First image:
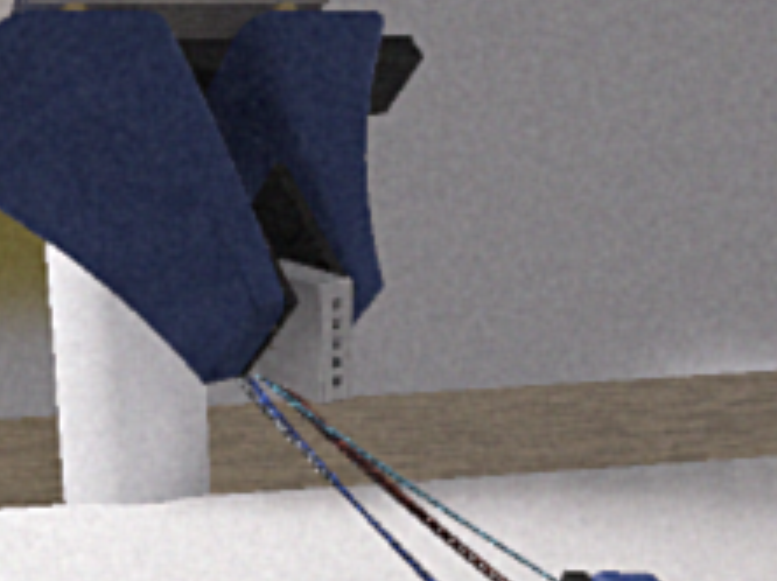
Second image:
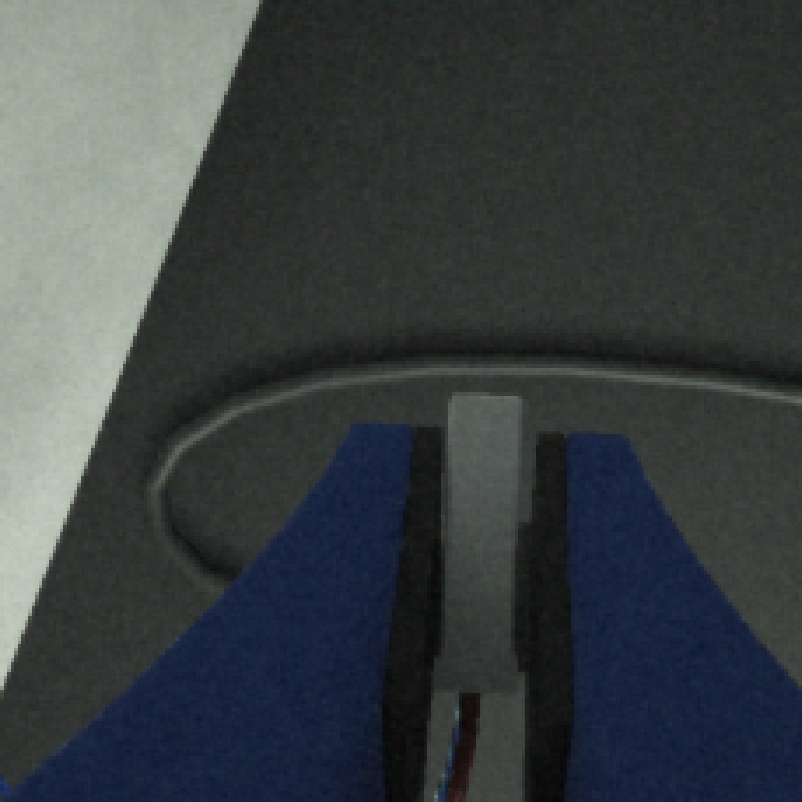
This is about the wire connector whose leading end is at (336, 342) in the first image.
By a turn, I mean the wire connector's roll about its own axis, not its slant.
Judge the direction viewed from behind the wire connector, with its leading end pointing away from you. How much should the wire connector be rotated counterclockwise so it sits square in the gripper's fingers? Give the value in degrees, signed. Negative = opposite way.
+2.5

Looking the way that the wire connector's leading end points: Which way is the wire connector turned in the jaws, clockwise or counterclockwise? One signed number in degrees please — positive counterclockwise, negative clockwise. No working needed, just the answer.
-2.5

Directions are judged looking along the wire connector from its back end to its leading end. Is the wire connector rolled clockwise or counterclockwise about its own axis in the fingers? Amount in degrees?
2.5 deg clockwise
